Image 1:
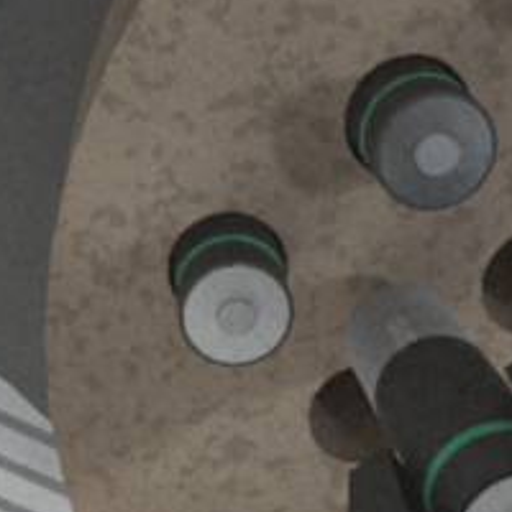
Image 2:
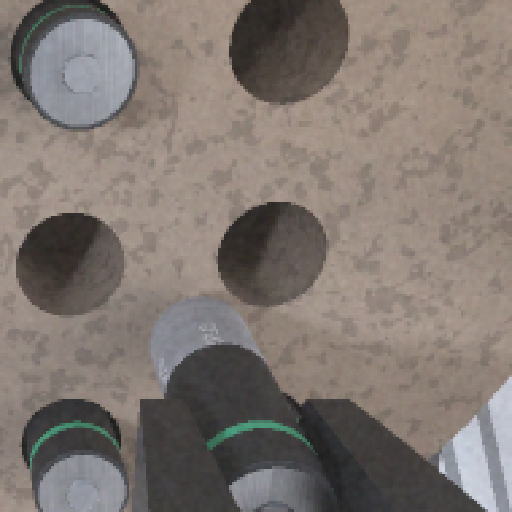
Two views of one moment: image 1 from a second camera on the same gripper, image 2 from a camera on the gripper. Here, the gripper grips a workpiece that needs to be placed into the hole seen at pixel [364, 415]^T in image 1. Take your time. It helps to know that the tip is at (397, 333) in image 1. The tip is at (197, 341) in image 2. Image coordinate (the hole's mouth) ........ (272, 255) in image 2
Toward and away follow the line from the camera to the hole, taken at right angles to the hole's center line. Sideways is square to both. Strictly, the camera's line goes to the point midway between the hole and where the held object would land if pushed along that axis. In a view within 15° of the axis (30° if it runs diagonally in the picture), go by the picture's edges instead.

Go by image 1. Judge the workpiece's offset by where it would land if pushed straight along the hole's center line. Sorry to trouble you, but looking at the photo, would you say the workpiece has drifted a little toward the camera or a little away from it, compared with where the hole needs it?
toward

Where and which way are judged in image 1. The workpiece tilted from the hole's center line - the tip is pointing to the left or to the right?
Left

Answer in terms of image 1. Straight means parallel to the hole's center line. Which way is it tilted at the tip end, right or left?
left

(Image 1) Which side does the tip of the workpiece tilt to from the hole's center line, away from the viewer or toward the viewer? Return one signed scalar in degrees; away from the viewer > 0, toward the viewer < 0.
1
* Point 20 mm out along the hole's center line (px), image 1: (384, 469)
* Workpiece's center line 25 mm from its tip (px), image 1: (436, 394)
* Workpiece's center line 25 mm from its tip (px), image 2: (220, 397)
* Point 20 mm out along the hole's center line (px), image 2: (303, 289)
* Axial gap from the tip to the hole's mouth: 8.9 mm
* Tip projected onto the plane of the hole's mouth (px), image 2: (188, 324)
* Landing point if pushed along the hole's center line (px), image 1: (387, 313)
